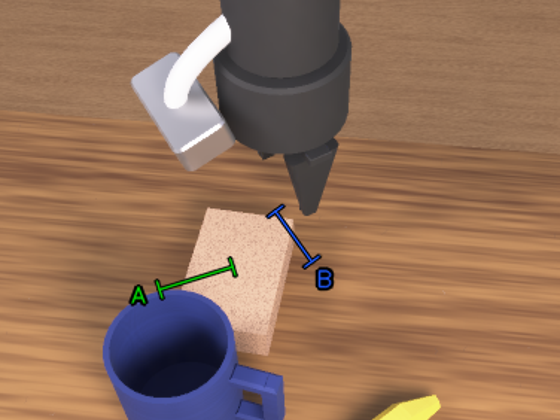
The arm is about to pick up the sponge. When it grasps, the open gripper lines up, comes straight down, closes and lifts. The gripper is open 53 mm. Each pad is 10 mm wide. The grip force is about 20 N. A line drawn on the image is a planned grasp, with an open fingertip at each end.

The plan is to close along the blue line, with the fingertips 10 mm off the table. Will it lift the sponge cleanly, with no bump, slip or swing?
No.
